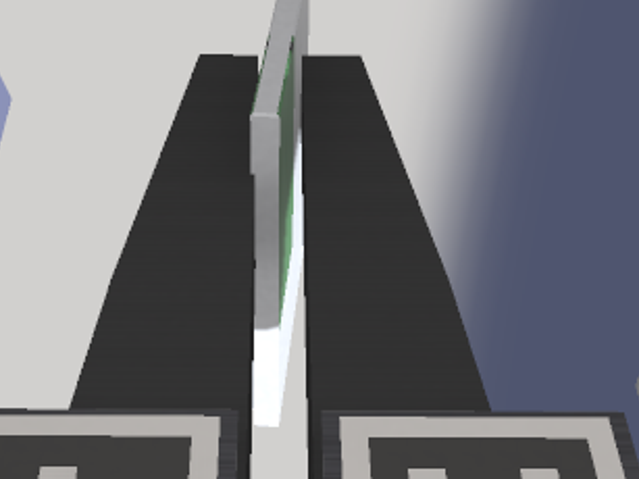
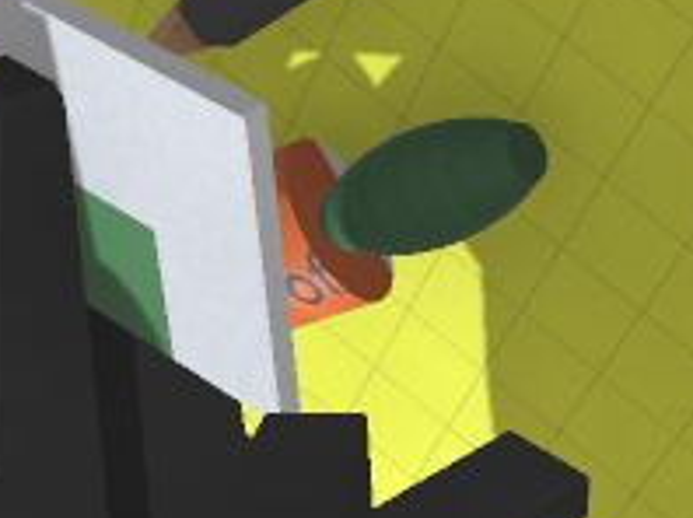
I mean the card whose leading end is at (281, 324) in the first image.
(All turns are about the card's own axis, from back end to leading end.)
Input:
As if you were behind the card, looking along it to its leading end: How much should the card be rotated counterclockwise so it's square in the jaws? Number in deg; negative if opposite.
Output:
+6
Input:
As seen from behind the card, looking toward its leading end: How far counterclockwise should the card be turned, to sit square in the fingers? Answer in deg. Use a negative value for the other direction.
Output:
+6
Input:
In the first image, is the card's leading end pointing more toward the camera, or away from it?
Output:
Away
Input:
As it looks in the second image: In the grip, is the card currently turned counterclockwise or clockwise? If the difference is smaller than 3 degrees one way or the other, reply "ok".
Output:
Counterclockwise
